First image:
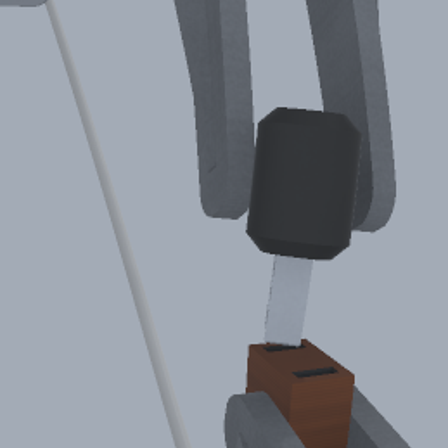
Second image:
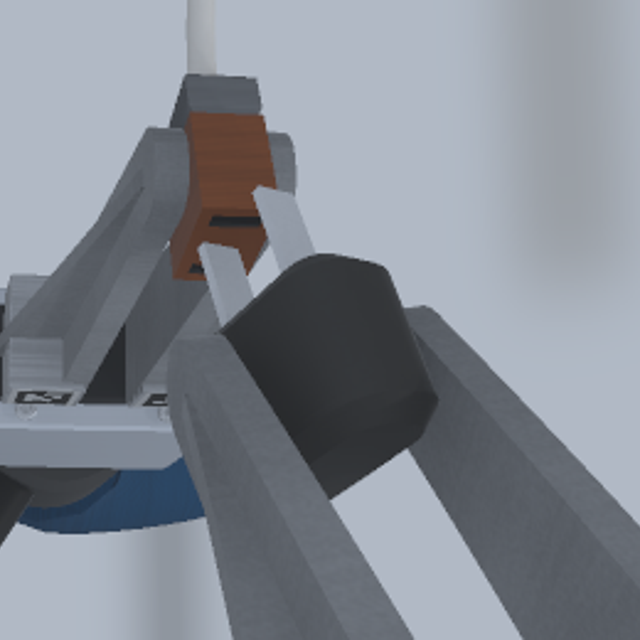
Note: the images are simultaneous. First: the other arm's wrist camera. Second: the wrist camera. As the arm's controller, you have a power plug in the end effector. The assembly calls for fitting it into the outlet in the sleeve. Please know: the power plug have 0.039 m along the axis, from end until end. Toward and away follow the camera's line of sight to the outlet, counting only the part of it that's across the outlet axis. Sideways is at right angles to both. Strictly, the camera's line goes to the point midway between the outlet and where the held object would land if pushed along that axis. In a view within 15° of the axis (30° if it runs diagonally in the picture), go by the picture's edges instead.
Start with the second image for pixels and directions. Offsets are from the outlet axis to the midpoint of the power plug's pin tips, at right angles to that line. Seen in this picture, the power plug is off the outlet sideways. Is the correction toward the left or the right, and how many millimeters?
Toward the left, 3.2 mm

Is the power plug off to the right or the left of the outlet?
It's off to the right.

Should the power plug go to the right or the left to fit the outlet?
It should go to the left.

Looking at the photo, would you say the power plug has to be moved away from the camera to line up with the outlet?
Yes

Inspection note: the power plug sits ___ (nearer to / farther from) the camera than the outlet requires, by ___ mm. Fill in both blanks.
Nearer to, 8.2 mm

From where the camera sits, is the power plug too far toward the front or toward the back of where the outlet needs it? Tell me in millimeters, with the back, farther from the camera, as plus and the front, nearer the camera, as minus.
-8.2 mm

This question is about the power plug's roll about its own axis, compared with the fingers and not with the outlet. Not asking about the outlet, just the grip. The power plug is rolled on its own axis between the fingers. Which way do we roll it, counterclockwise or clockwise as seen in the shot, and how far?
Counterclockwise, 24°

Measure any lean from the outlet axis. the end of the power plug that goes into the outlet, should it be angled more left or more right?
right

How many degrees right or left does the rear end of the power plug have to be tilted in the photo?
9° left.

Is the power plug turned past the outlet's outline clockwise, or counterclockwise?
clockwise

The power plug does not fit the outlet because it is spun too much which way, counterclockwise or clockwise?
clockwise

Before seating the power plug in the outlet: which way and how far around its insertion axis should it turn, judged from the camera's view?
counterclockwise 24°
